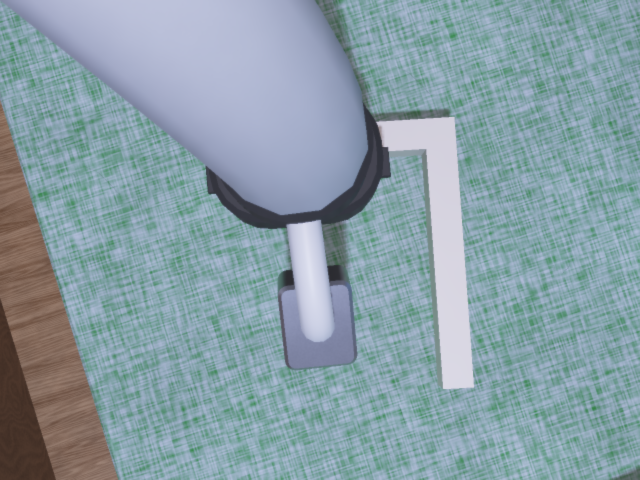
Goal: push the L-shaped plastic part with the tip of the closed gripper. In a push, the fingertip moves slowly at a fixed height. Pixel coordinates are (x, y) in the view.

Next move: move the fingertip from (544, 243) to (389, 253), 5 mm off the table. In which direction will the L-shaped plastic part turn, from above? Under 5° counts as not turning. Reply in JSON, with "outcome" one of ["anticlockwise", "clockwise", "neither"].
{"outcome": "clockwise"}
